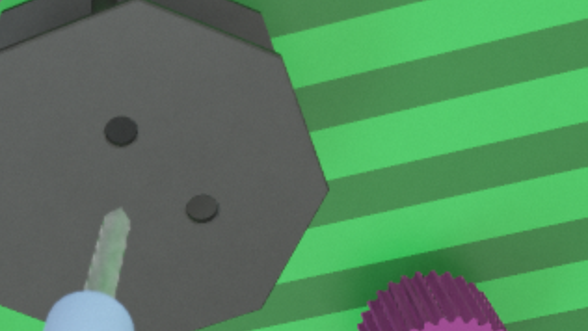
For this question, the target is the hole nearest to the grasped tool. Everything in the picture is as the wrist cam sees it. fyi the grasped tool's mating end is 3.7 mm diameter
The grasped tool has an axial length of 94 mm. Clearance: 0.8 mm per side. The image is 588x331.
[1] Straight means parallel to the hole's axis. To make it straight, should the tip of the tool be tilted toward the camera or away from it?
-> The tip should be tilted 5° toward the camera.
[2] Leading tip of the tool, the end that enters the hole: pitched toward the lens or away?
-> Away
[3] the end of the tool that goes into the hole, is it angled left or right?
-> right
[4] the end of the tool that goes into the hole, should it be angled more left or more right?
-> left
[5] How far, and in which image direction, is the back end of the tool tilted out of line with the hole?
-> 6° to the left
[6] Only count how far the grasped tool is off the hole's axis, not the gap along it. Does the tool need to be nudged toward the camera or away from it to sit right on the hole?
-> Away from it
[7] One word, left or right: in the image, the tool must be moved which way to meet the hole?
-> right
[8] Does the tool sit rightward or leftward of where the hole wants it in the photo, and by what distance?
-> Leftward, 1.0 mm
